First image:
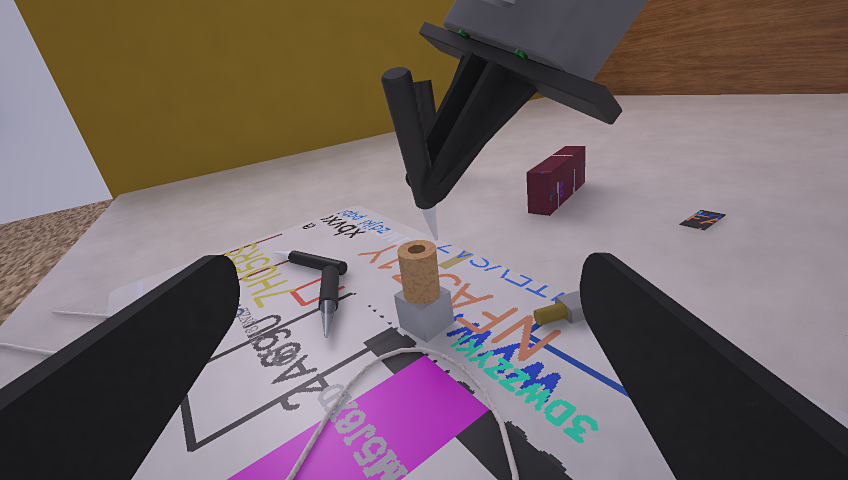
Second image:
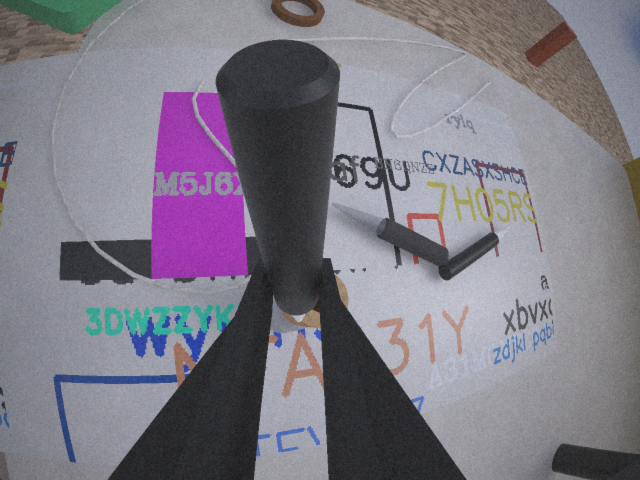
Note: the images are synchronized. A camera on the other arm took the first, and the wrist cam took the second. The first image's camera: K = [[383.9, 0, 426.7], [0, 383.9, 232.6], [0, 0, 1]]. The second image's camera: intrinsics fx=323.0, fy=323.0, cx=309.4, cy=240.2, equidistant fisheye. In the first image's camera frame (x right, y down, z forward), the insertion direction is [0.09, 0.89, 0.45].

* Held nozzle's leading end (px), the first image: (436, 239)
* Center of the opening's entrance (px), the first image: (416, 249)
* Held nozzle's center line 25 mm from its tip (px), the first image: (427, 202)
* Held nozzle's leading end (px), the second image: (299, 319)
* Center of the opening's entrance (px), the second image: (321, 299)
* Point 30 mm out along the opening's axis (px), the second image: (353, 293)
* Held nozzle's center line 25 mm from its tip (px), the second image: (296, 295)
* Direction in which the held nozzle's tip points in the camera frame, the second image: [-0.01, 0.47, 0.89]
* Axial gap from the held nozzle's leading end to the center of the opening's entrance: 7.2 mm
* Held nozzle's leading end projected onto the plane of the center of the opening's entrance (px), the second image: (294, 319)
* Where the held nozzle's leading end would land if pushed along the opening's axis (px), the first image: (437, 251)

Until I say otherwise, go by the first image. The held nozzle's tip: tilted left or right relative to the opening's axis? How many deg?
6° right

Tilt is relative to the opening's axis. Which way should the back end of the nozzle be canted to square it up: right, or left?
It should be canted right.

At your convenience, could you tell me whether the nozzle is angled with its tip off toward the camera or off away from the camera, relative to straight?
Away

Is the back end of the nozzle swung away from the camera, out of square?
No

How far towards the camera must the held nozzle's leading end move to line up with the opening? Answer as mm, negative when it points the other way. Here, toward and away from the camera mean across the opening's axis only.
-5.1

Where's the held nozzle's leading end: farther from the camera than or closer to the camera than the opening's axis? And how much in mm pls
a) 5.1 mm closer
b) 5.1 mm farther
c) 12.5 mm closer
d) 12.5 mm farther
a
